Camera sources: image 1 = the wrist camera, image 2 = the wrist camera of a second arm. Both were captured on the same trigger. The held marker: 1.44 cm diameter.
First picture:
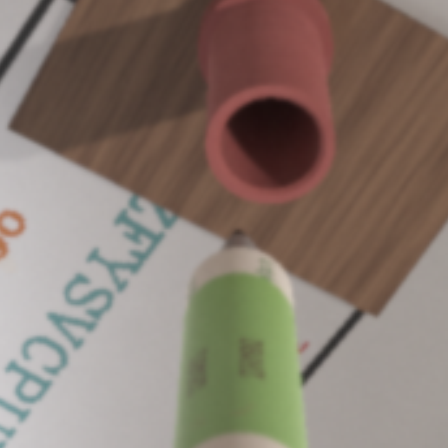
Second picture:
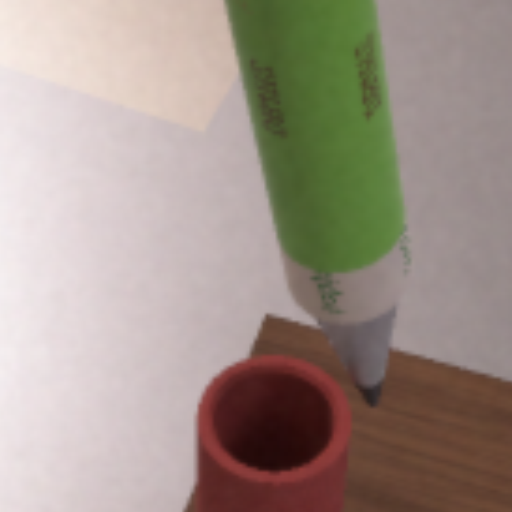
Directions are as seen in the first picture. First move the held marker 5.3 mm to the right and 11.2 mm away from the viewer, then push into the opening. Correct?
No. That move goes the wrong way. Swing the held marker's rear end 10° away from the viewer, pivoting on its leading end. Move the held marker 5.3 mm to the right and 11.2 mm toward the viewer. Then slide it straight in.
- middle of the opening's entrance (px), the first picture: (270, 145)
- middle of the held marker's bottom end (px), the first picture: (238, 233)
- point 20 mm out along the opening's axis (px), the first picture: (273, 204)
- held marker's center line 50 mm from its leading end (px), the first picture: (239, 361)
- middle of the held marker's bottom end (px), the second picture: (372, 402)
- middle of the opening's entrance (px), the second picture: (274, 417)
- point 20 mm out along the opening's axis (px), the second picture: (278, 324)
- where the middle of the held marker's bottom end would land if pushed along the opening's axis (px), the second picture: (369, 435)
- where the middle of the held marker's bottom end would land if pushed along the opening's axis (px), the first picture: (238, 211)
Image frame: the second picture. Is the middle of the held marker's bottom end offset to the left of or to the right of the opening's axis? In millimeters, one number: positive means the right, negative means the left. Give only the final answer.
12.3
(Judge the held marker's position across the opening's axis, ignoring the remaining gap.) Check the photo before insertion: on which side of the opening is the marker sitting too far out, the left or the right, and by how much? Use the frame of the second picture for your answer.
The right, 12.3 mm
